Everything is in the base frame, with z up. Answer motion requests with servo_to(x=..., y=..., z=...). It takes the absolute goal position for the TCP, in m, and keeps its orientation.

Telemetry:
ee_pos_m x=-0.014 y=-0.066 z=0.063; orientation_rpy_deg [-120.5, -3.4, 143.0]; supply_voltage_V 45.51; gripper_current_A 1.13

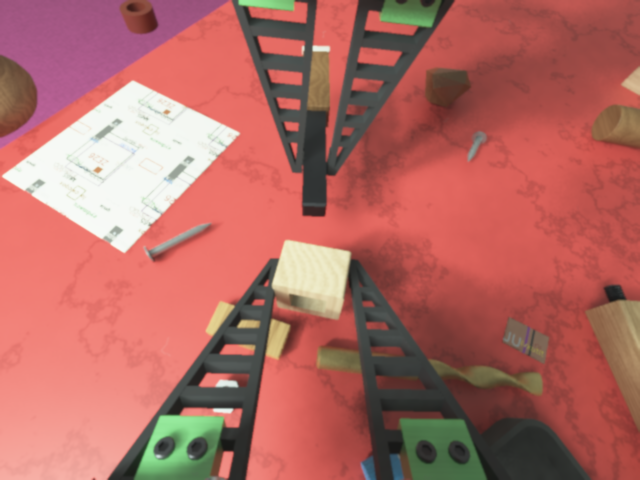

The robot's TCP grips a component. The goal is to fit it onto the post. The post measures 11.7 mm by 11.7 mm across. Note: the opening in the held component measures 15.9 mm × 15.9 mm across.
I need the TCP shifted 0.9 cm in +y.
servo_to(x=-0.014, y=-0.057, z=0.063)
